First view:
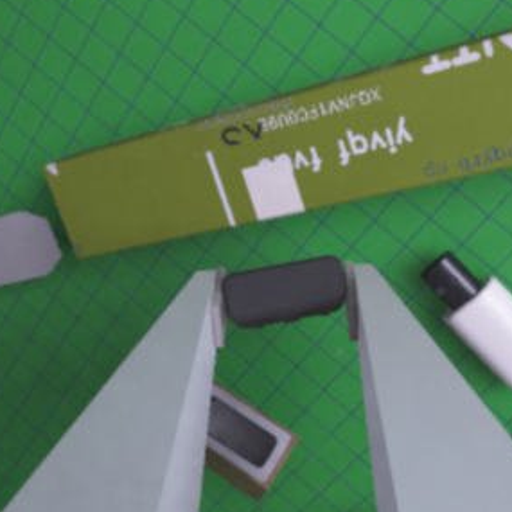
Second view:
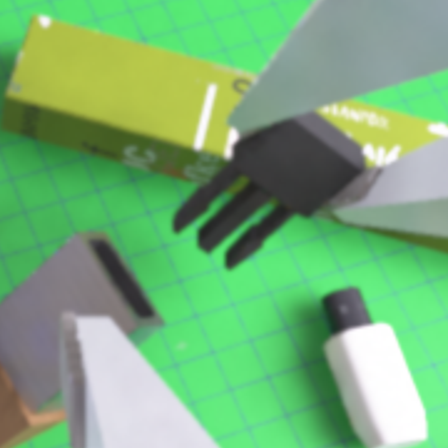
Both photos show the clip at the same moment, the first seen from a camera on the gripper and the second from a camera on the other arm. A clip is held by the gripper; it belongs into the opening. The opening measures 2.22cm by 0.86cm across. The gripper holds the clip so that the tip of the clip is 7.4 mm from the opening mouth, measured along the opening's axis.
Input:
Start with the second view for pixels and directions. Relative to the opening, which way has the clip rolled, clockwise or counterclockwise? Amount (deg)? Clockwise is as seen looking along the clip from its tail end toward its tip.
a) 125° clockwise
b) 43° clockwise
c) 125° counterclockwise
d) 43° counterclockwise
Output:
d
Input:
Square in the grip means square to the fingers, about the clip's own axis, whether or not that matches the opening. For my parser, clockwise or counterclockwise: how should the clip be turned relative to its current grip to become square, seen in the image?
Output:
clockwise
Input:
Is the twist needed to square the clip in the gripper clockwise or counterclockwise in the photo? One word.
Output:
clockwise
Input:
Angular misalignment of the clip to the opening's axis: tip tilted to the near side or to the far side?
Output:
far side
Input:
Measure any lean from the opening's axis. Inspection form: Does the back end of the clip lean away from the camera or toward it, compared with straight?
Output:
The back end leans 6° toward the camera.
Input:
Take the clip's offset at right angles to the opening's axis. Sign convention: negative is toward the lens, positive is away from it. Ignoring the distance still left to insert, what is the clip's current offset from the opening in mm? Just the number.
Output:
31.9
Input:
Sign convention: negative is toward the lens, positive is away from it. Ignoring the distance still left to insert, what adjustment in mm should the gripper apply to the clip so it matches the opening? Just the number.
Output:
-31.9
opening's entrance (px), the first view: [233, 430]
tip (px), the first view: [290, 308]
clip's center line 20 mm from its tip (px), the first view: [287, 300]
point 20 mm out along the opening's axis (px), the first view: [229, 427]
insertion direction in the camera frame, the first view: [-0.04, 0.33, 0.94]
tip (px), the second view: [201, 243]
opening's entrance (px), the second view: [121, 277]
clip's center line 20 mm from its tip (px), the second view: [257, 192]
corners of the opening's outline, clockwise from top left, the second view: [85, 238], [105, 238], [157, 317], [138, 319]
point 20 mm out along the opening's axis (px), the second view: [184, 223]
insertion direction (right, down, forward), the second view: [-0.63, 0.62, 0.46]
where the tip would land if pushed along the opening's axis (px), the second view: [180, 261]
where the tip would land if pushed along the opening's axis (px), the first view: [289, 313]
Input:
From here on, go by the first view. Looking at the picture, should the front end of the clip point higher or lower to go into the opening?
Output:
lower
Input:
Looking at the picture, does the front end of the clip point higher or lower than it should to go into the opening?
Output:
higher
